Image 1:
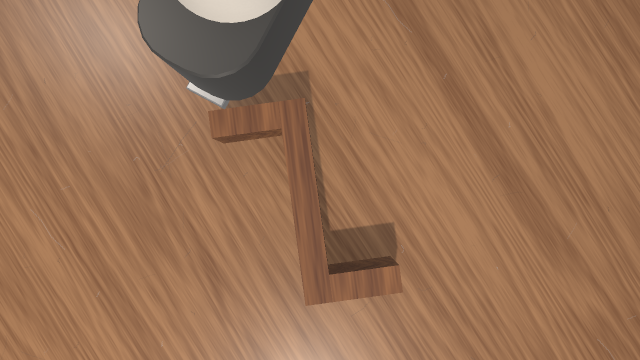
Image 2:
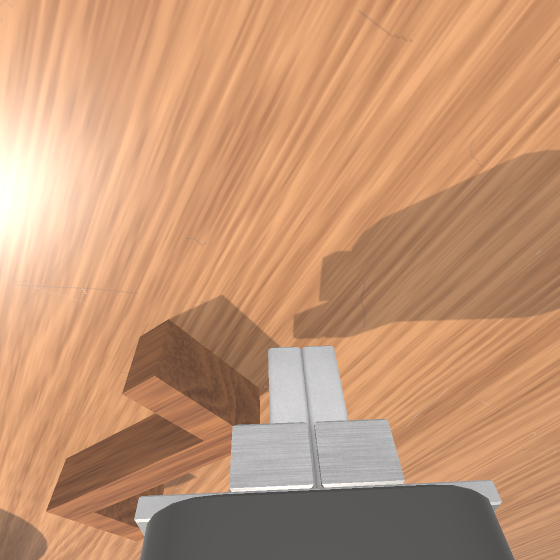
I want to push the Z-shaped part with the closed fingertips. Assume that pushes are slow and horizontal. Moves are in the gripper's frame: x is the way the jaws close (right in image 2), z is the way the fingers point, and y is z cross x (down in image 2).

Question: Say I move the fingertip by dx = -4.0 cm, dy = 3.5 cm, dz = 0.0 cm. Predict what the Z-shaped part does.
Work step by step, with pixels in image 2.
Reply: The push goes from [300, 355] to [203, 412].
In image 2, it goes mostly left.
The center of mass is at [149, 452]. Projected to the push's height, it's at [150, 446].
The push's line passes through the center of mass.
Pushing left, through the center of mass, slides it with almost no turn.
Answer: It slides along with almost no turn.
